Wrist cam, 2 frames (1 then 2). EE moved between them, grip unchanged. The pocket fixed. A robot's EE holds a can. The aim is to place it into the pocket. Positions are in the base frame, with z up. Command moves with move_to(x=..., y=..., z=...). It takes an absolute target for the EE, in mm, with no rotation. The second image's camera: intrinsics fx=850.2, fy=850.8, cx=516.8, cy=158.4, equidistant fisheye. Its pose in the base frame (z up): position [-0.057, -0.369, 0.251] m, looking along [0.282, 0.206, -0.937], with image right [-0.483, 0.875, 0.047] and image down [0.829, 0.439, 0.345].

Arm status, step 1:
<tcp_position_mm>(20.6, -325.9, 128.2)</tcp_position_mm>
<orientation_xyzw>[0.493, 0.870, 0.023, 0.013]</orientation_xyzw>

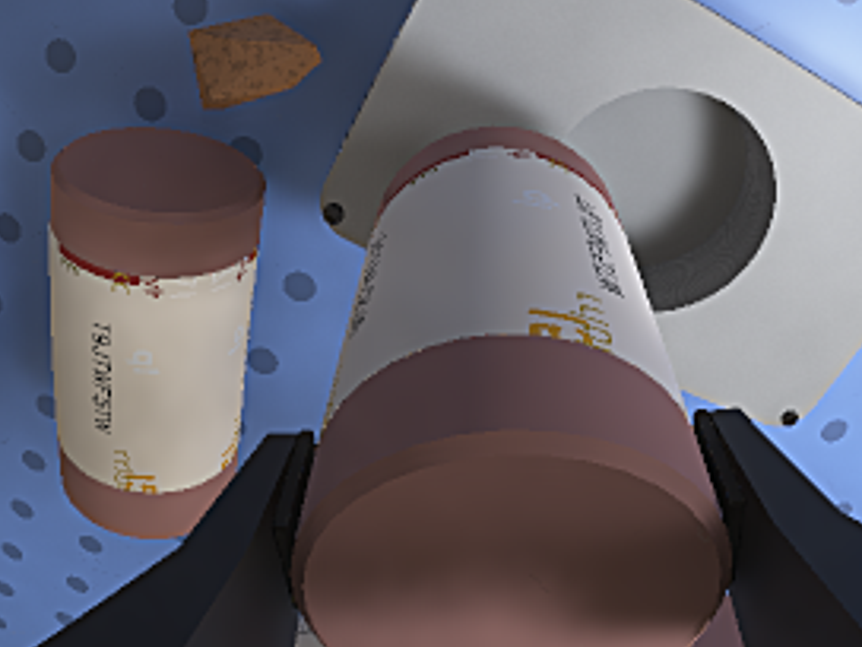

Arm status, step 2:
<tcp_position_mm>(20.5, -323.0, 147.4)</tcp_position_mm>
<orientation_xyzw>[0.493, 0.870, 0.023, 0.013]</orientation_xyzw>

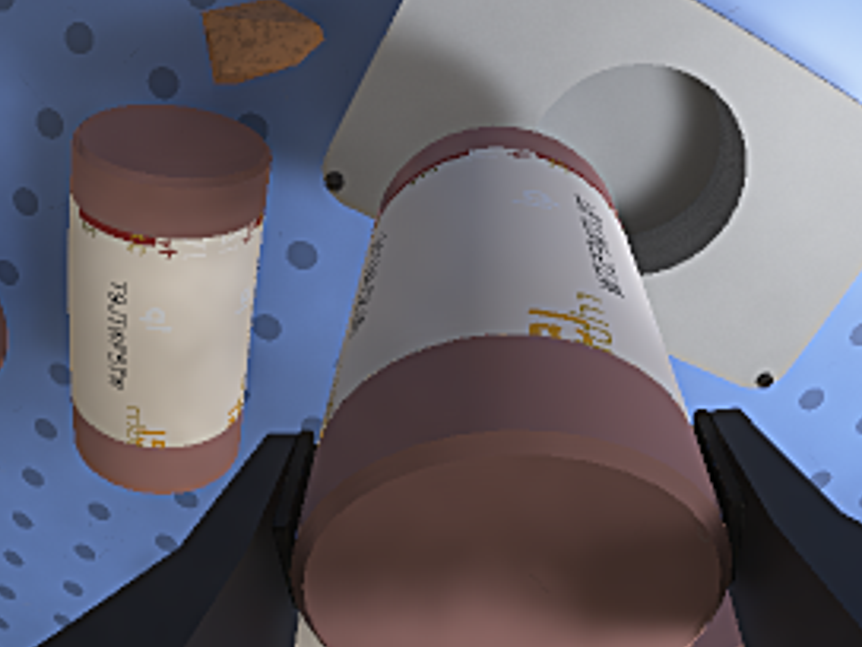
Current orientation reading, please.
[0.493, 0.870, 0.023, 0.013]

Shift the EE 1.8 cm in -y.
move_to(x=20.5, y=-341.0, z=147.4)

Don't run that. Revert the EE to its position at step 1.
move_to(x=20.6, y=-325.9, z=128.2)
